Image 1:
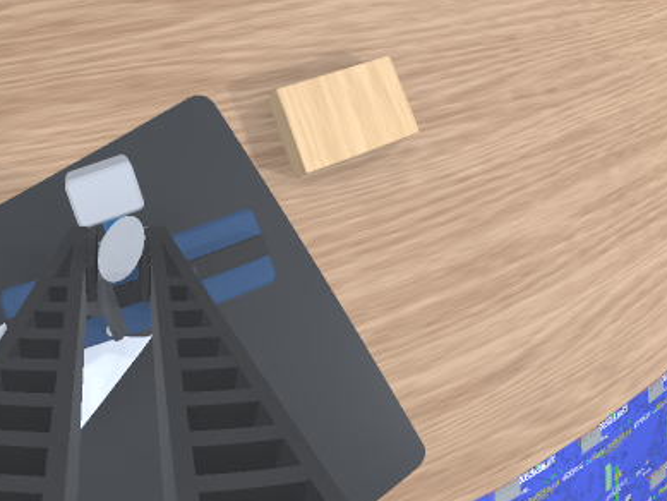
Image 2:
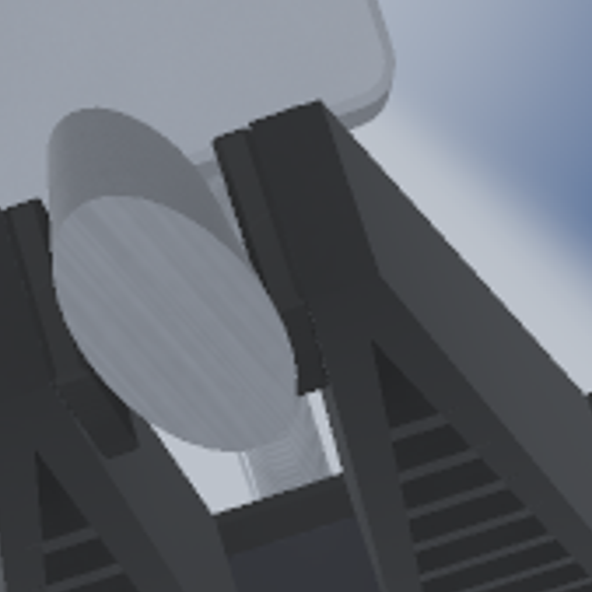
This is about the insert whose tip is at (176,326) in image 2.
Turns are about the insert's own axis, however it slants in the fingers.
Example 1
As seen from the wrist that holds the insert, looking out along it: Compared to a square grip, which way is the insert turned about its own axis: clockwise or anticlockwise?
Clockwise
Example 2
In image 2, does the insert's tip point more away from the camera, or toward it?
Toward
